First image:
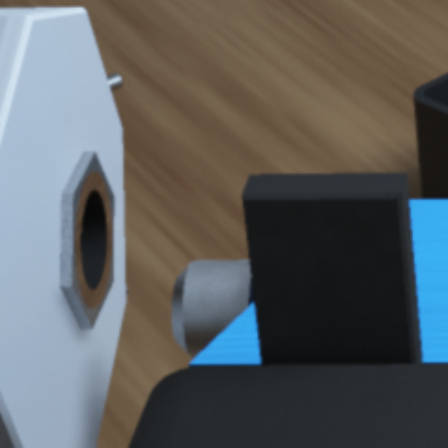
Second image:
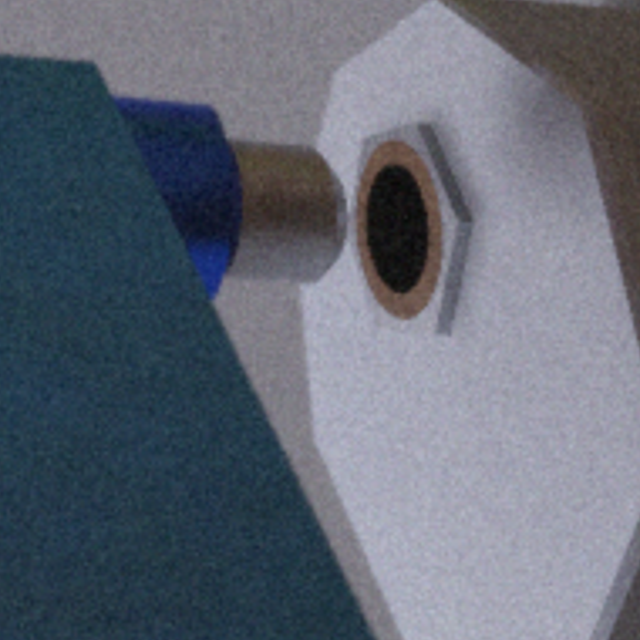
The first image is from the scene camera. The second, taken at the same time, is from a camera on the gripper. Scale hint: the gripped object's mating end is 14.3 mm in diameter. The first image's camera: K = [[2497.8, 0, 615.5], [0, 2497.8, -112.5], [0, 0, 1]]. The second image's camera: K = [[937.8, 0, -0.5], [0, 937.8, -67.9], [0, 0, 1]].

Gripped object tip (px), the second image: [327, 215]

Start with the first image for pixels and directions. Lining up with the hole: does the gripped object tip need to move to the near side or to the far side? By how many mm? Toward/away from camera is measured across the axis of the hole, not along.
0 mm
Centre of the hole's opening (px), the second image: [395, 227]
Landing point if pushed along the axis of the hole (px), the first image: [92, 310]
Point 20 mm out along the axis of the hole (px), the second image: [232, 214]
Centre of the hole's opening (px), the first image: [93, 239]
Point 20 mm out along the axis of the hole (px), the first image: [225, 238]

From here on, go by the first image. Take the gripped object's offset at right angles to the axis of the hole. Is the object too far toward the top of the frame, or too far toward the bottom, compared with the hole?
Too far toward the bottom

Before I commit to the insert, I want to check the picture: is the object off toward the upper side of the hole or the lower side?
It's off toward the lower side in the picture.
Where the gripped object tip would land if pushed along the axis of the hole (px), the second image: [443, 224]
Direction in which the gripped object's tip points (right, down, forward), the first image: [-1.00, 0.03, 0.05]
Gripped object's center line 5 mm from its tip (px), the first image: [212, 309]
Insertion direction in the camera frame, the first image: [-1.00, 0.02, 0.06]
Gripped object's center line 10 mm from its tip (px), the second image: [236, 207]
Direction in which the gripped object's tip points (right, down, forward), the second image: [0.99, 0.11, 0.06]
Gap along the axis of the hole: 13 mm
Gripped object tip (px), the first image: [179, 309]

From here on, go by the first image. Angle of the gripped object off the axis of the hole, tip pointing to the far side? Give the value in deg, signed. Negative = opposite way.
-0.8

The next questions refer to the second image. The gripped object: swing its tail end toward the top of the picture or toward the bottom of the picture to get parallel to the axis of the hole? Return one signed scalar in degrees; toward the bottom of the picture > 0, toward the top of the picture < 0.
+0.8
